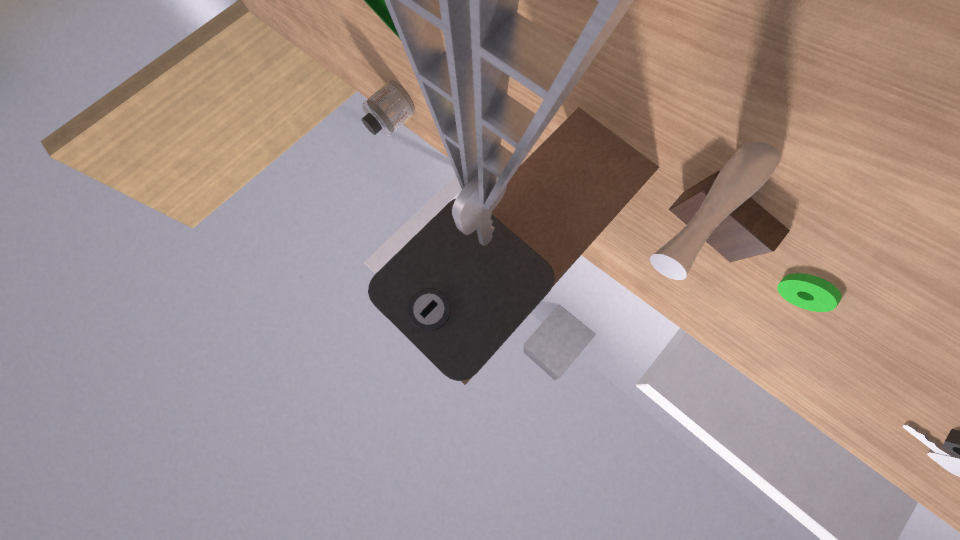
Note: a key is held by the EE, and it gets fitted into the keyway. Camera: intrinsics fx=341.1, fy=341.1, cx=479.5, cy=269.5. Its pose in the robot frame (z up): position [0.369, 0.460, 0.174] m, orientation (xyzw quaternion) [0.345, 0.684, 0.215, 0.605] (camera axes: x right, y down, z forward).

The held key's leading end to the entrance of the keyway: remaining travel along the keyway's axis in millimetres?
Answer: Hard to tell from nearly end-on: probably 2 to 20 mm. A side view would help.
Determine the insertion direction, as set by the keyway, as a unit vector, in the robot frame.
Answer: [1.00, 0.04, 0.00]
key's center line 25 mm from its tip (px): (484, 217)
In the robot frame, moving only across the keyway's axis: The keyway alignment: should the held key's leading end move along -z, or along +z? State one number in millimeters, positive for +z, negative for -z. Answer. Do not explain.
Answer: 42.0
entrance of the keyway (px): (428, 308)
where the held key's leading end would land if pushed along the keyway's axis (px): (487, 244)
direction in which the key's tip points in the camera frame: [0.08, 0.28, 0.96]
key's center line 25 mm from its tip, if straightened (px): (489, 219)
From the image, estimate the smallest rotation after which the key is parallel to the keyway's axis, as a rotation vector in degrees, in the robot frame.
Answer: [0, -1, -5]
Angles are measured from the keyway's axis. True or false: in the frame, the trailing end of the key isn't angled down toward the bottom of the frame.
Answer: True
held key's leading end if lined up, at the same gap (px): (426, 306)
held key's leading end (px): (487, 240)
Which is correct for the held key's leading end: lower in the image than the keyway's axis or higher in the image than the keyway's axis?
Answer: higher
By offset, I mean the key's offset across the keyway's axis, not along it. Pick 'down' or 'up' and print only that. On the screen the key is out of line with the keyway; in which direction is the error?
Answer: up
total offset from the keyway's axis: 42.0 mm
